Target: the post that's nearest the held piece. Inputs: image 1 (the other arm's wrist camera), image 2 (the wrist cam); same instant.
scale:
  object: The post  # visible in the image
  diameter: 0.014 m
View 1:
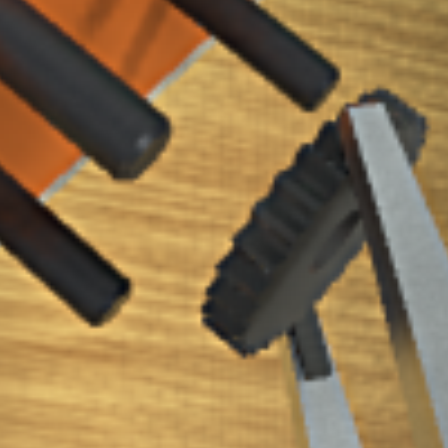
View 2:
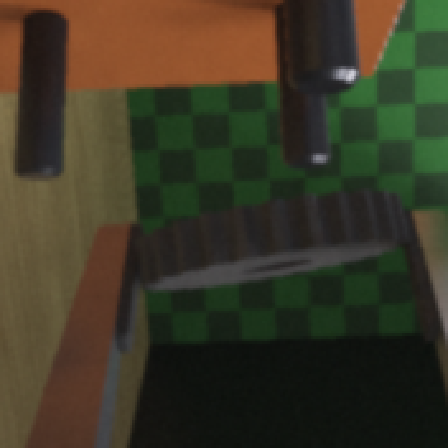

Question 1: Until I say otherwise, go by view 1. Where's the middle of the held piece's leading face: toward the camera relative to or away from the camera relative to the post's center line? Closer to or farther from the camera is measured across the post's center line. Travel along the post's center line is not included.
Away

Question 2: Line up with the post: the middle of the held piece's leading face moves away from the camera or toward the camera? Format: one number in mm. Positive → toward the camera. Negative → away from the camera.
+18
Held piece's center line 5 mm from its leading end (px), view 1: (320, 227)

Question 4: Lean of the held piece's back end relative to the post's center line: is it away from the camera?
No
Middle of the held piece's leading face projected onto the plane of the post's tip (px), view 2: (263, 111)
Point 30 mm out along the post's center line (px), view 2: (337, 248)
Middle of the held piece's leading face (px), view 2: (268, 222)
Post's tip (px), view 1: (150, 156)
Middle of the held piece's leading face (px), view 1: (298, 210)
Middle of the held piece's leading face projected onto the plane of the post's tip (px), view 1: (202, 128)
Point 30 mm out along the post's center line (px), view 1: (285, 272)
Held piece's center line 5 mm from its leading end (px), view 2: (273, 247)
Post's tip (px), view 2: (325, 87)
